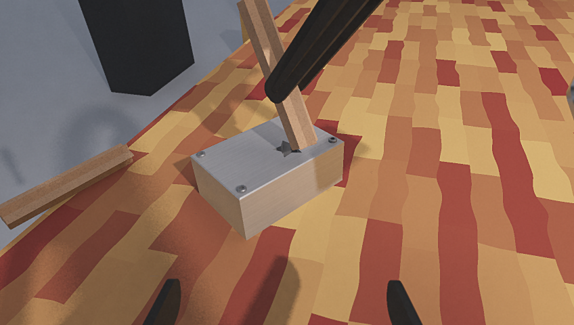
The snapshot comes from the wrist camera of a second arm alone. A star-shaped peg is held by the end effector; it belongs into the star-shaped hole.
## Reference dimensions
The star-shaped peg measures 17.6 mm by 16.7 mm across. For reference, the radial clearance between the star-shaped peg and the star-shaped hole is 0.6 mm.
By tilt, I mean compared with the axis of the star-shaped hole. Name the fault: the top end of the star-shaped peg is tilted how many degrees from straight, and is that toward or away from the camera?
24 degrees away from the camera
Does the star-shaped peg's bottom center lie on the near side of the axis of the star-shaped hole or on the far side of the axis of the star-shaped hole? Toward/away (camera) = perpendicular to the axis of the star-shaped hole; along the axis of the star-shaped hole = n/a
Near side
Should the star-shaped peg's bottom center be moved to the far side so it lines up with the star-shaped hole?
Yes
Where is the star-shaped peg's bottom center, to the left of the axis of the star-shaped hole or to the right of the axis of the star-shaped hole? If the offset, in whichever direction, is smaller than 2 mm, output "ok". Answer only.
Right
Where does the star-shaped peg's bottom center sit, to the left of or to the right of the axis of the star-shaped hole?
Right
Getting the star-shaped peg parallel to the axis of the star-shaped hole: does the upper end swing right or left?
Right
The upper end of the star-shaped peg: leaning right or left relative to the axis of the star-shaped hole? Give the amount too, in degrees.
Left, 18 degrees
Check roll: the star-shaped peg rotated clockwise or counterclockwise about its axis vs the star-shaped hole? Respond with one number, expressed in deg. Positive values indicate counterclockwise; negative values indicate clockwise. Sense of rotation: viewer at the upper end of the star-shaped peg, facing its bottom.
-6
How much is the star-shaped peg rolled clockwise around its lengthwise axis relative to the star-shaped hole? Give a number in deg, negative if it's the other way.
6
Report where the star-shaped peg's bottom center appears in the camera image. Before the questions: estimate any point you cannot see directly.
(306, 145)
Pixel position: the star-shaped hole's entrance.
(288, 148)
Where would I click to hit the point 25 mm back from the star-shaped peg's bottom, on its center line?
(291, 107)
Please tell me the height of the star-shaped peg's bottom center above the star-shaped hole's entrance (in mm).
10.0 mm
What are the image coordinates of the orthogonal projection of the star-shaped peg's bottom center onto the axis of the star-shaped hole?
(287, 135)
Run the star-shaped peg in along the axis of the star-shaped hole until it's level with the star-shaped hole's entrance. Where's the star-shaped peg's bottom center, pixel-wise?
(306, 158)
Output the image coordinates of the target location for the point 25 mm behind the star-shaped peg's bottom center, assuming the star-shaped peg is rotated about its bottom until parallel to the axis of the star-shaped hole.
(305, 109)
